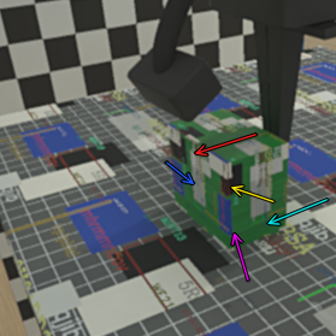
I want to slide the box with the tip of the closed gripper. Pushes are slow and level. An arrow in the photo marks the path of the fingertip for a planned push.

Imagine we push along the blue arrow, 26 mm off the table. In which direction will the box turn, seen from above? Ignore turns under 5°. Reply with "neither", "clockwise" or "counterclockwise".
counterclockwise
